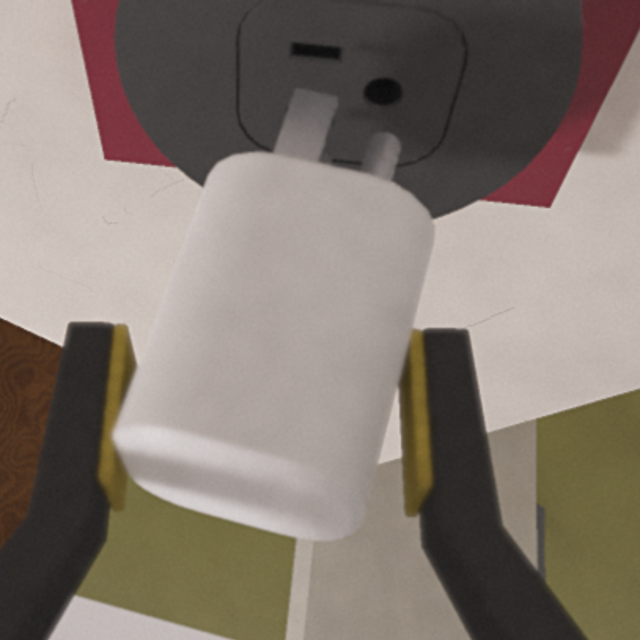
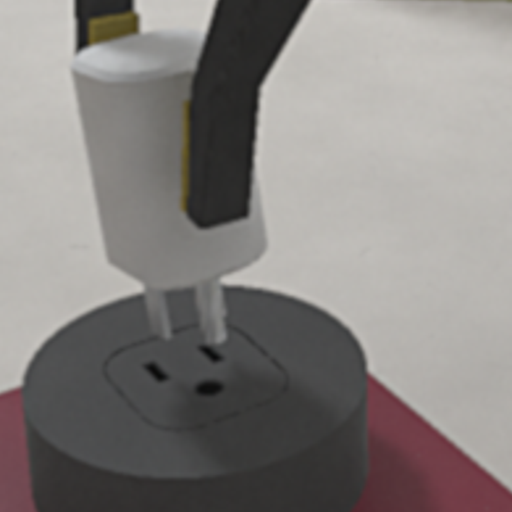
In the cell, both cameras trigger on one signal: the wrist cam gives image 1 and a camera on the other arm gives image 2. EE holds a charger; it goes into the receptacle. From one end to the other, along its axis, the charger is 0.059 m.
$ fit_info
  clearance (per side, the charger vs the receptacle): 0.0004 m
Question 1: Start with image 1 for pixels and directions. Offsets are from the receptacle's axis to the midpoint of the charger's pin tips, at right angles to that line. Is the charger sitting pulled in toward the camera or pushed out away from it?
Pulled in toward the camera, 1.2 mm.
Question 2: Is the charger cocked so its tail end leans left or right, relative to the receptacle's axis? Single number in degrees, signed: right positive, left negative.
-9
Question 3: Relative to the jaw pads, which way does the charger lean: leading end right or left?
right
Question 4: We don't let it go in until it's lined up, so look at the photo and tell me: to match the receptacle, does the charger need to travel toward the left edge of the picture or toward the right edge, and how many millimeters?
Toward the left edge, 1.0 mm
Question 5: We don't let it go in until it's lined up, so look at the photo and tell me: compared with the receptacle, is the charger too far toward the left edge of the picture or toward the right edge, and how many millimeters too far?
Toward the right edge, 1.0 mm
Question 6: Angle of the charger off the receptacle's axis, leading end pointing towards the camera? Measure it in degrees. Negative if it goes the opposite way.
2
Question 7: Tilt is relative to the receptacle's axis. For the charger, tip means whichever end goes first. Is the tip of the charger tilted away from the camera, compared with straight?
No
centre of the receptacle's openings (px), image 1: [345, 89]
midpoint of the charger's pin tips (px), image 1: [347, 132]
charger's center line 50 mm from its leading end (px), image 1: [256, 428]
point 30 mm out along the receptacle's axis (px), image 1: [328, 247]
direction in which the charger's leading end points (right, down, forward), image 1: [0.28, -0.90, 0.32]
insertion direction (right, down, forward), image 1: [0.12, -0.92, 0.38]
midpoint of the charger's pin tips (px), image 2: [200, 332]
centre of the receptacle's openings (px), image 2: [195, 373]
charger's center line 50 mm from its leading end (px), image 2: [160, 96]
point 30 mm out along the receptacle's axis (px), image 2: [188, 242]
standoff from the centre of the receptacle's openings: 9.7 mm
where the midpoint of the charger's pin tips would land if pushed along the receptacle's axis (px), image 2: [203, 374]
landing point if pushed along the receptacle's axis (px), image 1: [352, 84]
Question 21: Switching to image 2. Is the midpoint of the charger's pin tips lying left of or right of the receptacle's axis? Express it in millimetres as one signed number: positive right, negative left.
1.5
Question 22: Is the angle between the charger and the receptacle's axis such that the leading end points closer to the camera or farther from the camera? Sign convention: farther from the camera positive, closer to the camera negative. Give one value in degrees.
-7
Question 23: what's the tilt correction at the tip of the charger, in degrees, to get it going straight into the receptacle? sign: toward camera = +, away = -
-7°
